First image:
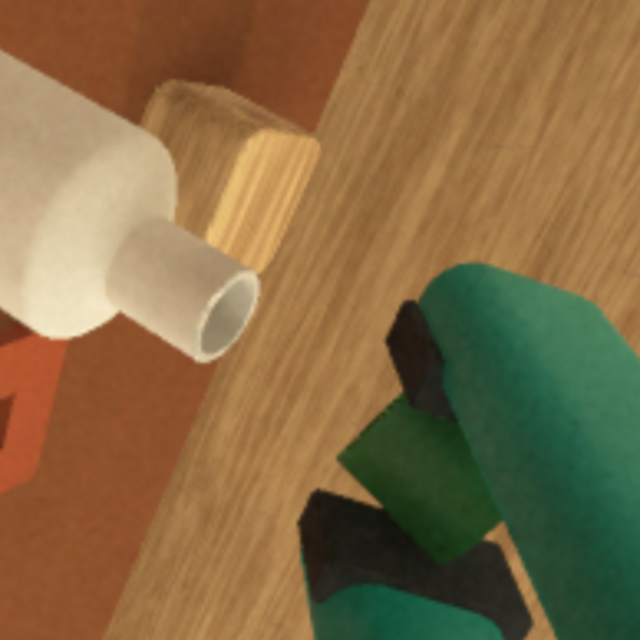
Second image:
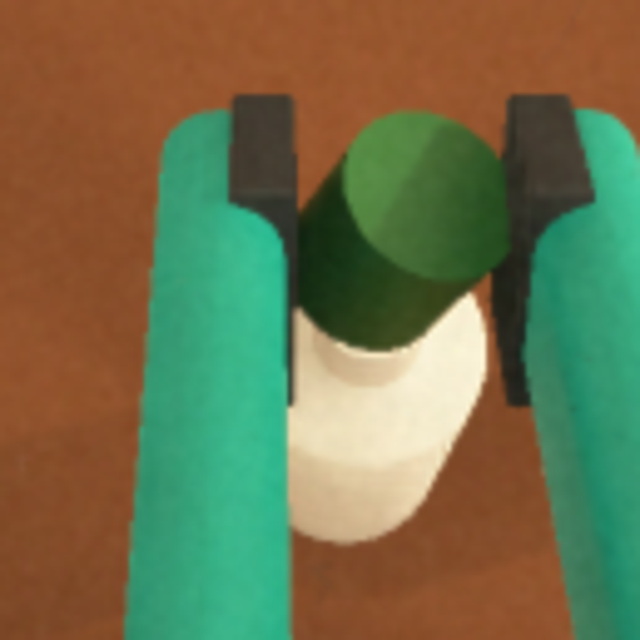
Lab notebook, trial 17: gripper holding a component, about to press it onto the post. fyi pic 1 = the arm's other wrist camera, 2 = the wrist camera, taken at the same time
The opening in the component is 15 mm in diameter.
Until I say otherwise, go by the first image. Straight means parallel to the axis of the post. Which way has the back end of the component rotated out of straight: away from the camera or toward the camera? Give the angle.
Away from the camera, 17°
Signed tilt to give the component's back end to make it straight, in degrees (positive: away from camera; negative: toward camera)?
-17°
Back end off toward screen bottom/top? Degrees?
Toward screen bottom, 14°
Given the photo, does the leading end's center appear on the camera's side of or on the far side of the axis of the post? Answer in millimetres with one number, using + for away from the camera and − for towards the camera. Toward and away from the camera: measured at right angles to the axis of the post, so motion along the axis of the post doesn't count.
-4.4
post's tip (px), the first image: (228, 317)
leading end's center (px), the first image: (389, 405)
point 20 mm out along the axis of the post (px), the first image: (349, 392)
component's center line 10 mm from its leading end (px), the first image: (447, 464)
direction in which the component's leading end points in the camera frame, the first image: [-0.69, -0.72, 0.08]
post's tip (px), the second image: (374, 301)
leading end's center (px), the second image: (363, 271)
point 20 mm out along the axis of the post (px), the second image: (384, 255)
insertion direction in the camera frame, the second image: [0.01, 0.32, 0.95]
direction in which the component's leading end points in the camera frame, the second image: [-0.32, 0.46, 0.83]
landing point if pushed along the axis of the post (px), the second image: (352, 331)
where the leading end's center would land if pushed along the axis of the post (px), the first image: (220, 302)
